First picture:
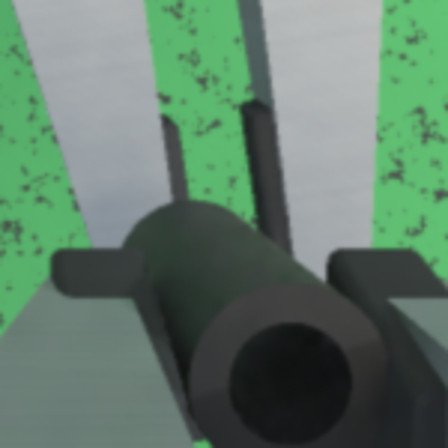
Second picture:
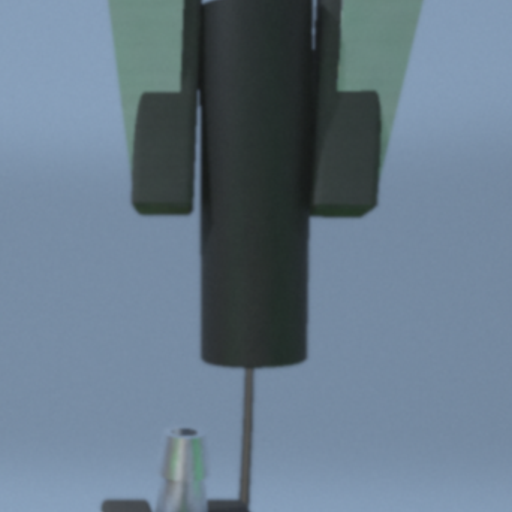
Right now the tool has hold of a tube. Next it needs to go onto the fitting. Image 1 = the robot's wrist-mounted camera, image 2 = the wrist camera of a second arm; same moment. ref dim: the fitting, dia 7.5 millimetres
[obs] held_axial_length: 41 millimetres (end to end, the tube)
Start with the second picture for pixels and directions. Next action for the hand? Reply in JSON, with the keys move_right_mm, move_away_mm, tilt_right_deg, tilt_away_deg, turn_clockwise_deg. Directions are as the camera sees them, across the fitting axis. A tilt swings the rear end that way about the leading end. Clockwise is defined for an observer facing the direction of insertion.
{"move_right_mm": -8.3, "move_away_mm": 8.5, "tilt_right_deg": 3, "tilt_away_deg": -3, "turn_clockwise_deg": 0}
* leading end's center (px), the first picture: (190, 274)
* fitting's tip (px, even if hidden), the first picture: (266, 356)
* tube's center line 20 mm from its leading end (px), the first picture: (231, 319)
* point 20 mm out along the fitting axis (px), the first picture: (302, 393)
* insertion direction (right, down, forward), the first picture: [0.01, 0.02, 1.00]
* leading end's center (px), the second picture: (253, 360)
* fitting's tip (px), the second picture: (184, 432)
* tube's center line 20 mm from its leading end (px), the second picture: (254, 194)
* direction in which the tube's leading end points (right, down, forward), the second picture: [0.04, 0.98, 0.21]
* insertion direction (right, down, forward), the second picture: [0.00, 0.96, 0.27]
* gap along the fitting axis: 12.3 mm
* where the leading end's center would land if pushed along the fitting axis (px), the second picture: (248, 454)
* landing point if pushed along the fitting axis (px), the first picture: (176, 259)
